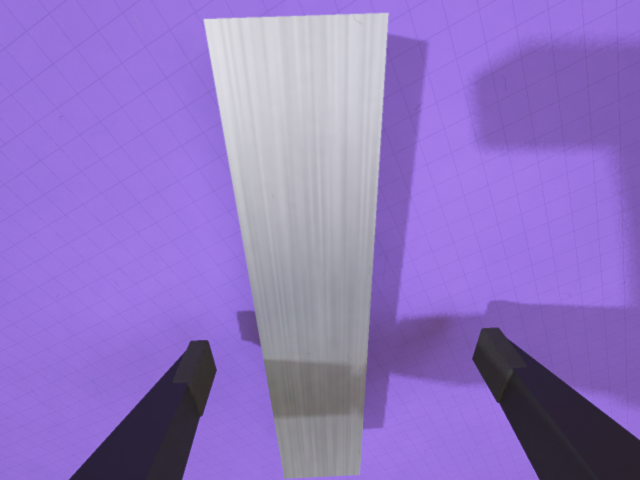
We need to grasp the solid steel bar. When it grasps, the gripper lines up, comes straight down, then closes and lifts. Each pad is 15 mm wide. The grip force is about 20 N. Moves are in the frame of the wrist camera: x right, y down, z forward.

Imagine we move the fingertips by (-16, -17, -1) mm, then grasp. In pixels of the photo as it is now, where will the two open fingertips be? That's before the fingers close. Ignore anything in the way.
(172, 312) and (436, 302)

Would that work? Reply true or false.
true

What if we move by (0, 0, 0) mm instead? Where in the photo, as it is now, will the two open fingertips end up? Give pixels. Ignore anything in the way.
(213, 355) and (476, 344)

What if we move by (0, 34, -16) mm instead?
(197, 474) and (499, 459)

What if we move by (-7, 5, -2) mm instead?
(192, 369) and (459, 357)

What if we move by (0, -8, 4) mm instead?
(216, 332) and (470, 322)
